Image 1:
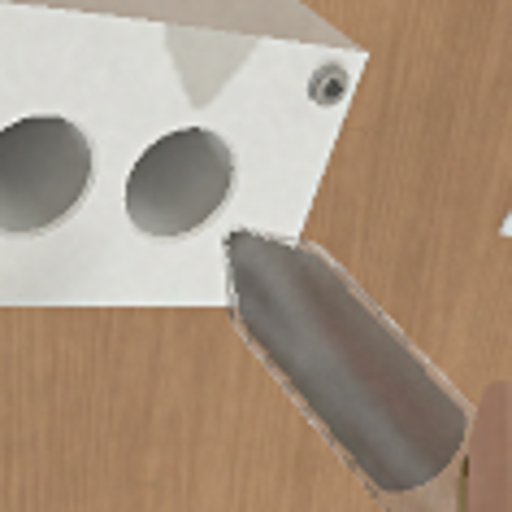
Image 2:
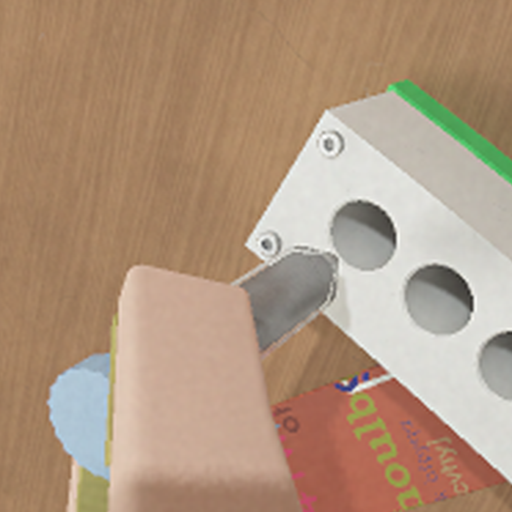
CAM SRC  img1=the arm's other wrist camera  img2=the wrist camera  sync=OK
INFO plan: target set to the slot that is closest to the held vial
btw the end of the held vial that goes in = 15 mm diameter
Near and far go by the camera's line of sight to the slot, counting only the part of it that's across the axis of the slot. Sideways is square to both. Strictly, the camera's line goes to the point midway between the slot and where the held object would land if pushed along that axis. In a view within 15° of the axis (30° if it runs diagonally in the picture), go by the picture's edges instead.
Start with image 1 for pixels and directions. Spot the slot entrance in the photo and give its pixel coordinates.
(182, 185)
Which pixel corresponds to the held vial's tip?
(234, 237)
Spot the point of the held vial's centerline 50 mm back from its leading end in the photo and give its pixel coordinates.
(438, 469)
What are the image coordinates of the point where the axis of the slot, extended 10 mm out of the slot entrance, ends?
(215, 220)
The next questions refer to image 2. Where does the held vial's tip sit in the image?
(331, 261)
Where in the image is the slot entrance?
(362, 236)
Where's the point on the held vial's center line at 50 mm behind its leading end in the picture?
(212, 345)
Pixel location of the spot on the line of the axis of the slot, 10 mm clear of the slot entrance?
(343, 248)
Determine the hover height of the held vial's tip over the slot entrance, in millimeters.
16 mm
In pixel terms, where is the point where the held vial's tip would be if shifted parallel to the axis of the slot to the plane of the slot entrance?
(362, 242)
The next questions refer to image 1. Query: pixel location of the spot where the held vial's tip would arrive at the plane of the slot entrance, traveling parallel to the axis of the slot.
(179, 179)
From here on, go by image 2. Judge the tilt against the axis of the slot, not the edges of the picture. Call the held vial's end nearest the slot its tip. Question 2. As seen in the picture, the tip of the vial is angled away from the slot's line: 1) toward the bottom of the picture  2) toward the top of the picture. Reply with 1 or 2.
2
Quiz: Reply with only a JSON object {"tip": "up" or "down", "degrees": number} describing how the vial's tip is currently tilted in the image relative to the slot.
{"tip": "up", "degrees": 2}
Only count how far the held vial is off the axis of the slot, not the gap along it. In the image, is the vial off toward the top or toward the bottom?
Bottom
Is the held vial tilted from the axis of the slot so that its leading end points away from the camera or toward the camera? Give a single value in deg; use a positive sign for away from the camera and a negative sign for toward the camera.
1
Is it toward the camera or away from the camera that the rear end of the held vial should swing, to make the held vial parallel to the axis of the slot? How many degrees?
Away, 1°
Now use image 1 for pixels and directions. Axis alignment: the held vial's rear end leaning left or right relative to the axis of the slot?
Left
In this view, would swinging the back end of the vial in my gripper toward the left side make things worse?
Yes
